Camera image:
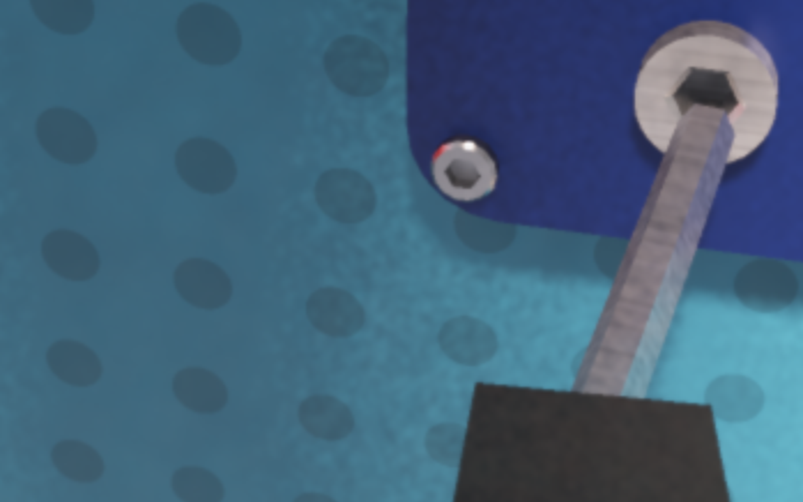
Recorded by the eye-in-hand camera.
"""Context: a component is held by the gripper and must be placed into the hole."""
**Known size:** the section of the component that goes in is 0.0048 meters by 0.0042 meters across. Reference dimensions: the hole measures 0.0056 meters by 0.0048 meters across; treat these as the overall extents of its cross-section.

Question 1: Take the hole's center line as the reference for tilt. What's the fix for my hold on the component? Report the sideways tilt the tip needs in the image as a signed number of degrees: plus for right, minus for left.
-7°

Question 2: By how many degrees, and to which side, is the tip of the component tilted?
7° to the right

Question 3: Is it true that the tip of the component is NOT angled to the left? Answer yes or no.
yes

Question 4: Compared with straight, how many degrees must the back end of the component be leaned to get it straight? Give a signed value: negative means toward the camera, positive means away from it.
-8°

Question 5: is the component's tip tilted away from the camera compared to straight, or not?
no

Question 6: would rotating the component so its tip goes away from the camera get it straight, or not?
yes
